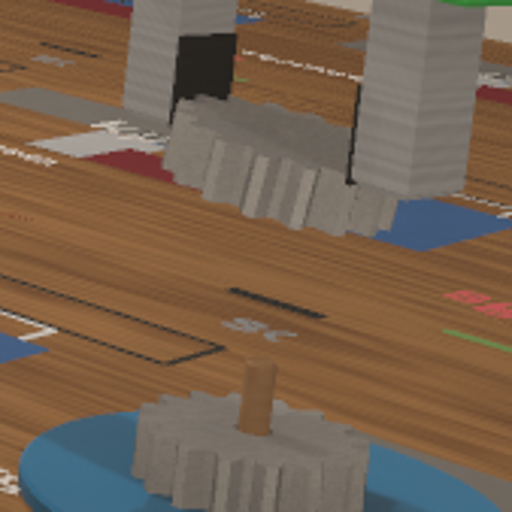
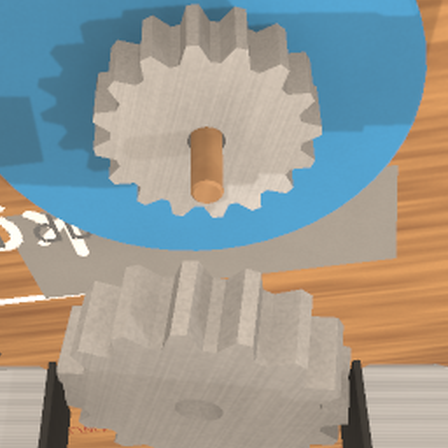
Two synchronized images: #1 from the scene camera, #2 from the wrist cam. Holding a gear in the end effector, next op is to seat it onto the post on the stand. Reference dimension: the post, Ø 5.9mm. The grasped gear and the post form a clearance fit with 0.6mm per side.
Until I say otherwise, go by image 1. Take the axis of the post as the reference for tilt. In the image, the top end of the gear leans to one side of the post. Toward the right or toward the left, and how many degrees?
Toward the right, 7.8°
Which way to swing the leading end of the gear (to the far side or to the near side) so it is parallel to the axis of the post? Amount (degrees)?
2.6 degrees to the near side
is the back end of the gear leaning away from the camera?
no
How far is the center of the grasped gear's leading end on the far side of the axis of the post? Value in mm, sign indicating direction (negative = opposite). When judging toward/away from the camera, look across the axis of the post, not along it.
-1.4
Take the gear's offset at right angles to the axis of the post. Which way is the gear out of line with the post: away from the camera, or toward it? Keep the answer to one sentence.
It is out of line toward the camera.
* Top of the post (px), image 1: [261, 360]
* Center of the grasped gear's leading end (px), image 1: [275, 192]
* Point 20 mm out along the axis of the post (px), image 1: [274, 257]
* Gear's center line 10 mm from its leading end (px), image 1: [289, 141]
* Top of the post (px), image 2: [207, 194]
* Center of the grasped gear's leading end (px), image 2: [208, 343]
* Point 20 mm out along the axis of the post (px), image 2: [208, 284]
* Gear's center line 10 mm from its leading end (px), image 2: [200, 402]
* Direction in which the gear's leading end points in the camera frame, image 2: [0.13, -0.84, 0.52]
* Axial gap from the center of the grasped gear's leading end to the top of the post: 32.7 mm
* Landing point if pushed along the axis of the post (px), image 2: [206, 187]
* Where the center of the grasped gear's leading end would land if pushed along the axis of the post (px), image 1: [255, 361]
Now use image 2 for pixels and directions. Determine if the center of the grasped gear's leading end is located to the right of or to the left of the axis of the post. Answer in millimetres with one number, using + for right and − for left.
0.0
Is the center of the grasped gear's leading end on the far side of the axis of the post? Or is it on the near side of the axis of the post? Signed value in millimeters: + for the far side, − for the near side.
-1.8
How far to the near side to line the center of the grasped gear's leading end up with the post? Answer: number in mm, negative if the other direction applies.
-1.8
